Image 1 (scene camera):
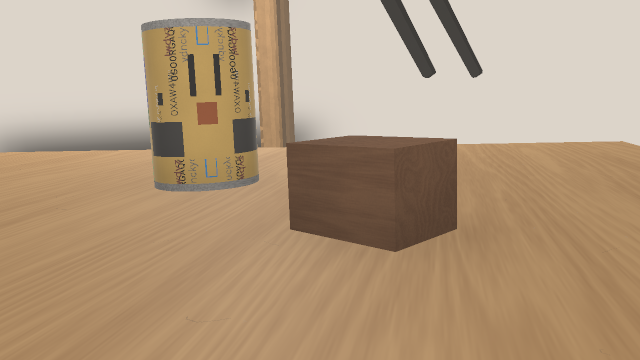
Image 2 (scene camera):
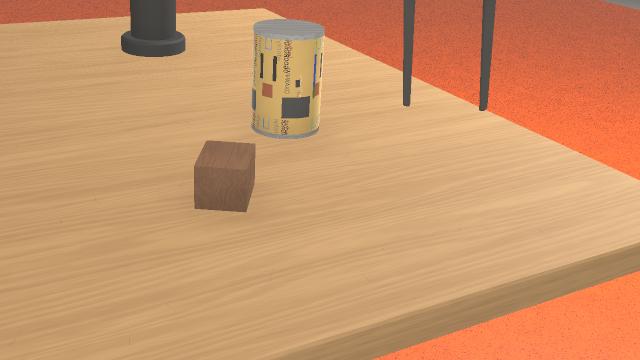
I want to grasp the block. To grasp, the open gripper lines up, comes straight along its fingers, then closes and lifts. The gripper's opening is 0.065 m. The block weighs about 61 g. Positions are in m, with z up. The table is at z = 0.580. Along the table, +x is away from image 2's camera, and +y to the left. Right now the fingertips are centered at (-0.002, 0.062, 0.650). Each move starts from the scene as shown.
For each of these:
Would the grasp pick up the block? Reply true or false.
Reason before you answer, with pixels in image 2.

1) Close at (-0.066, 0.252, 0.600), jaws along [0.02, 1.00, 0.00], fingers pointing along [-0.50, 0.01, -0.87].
Open fingertips: (193, 172) and (268, 177)
Their height above the table: 0.020 m
Way in: clear.
The fingers overlap it by 0.024 m from their tips.
Width at the pads: 0.043 m
Once gripped, the pads press on it head-on.
Weight: about 61 g
Center of mass: (225, 175)
The pads can hold that.
Answer: true

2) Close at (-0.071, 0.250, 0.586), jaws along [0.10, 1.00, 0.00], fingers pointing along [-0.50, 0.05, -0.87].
Open fingertips: (195, 189) and (269, 196)
Their height above the table: 0.006 m
Way in: clear.
The fingers overlap it by 0.041 m from their tips.
Width at the pads: 0.043 m
Once gripped, the pads press on it head-on.
Weight: about 61 g
Center of mass: (225, 175)
The pads can hold that.
Answer: true

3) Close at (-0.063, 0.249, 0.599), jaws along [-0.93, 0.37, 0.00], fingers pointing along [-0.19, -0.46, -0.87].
Open fingertips: (215, 188) and (250, 162)
Their height above the table: 0.019 m
Way in: a finger hits the block at (197, 165).
Answer: false

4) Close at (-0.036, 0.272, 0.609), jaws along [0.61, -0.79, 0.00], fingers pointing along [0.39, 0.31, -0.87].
Open fingertips: (178, 157) and (242, 144)
Their height above the table: 0.029 m
Way in: clear.
The fingers overlap it by 0.014 m from their tips.
They meet a corner or a slope.
That's too steep for friction to hold.
Answer: false

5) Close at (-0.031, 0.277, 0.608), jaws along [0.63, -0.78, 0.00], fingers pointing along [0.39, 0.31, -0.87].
Open fingertips: (175, 157) and (237, 143)
Their height above the table: 0.028 m
Way in: clear.
The fingers overlap it by 0.016 m from their tips.
They meet a corner or a slope.
That's too steep for friction to hold.
Answer: false
